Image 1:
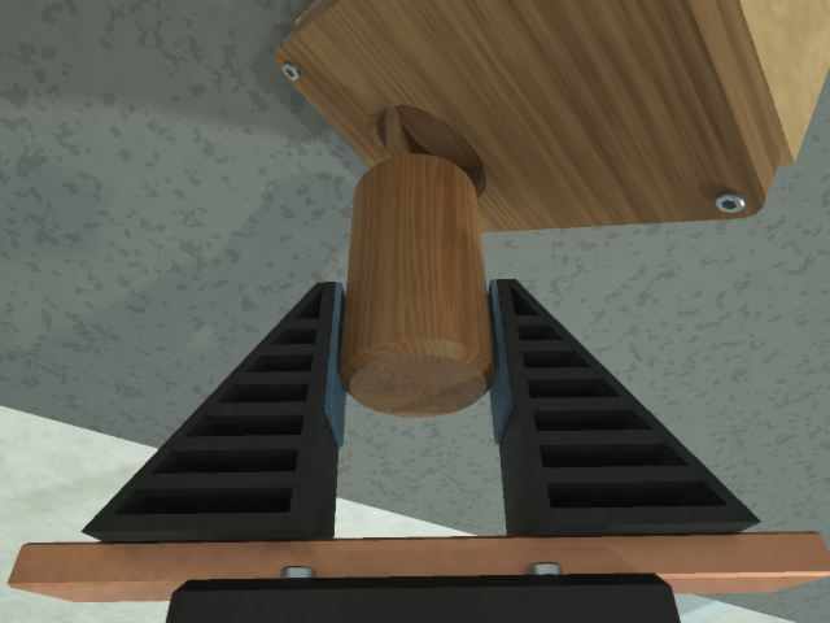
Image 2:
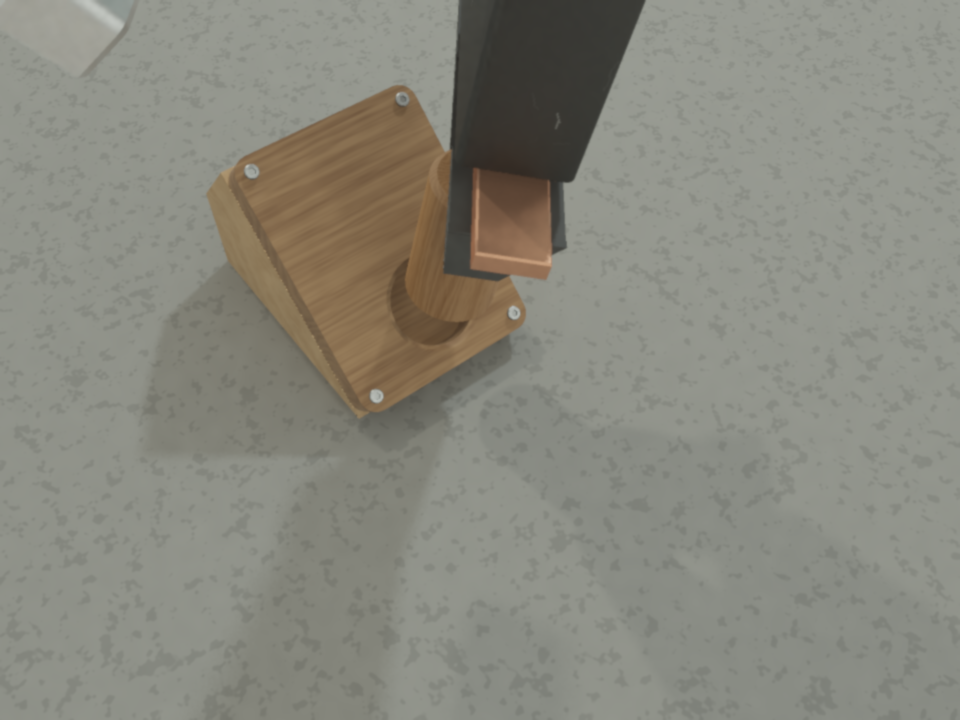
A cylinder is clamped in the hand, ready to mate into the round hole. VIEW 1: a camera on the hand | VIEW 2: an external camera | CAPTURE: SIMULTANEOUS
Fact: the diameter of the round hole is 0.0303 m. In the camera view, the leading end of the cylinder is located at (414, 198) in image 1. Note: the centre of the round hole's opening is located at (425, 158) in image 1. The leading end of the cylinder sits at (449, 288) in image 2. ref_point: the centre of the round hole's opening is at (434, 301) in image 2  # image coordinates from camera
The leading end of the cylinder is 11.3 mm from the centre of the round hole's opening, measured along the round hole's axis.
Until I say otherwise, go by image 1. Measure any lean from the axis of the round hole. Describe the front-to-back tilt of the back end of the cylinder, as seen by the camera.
Leaning toward the camera
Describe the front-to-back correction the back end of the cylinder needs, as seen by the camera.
Leaning away from the camera
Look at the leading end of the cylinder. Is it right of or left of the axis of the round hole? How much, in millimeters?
Right, 3.2 mm
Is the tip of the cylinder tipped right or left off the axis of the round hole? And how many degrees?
Left, 22°
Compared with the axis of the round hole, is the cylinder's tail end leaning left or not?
No
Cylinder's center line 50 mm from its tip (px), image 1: (417, 380)
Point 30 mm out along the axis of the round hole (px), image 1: (364, 252)
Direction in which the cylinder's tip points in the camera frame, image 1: [-0.01, -0.82, 0.57]
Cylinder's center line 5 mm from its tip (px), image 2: (451, 279)
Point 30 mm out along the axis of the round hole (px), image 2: (467, 292)
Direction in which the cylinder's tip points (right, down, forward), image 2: [-0.20, 0.56, 0.80]
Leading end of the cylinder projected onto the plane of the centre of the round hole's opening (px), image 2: (437, 292)
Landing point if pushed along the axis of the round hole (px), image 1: (436, 163)
